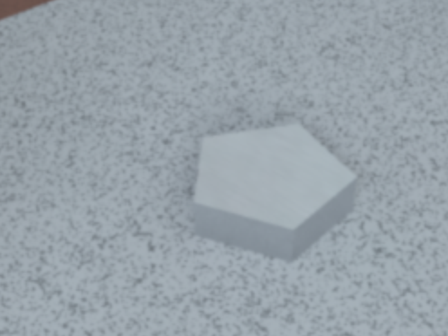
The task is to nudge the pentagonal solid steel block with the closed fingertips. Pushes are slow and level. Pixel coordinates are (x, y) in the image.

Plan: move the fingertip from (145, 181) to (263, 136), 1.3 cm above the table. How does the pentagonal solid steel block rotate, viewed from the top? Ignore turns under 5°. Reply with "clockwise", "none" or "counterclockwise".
clockwise

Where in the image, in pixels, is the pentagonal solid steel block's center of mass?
(268, 188)

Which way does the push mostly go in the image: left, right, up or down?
right
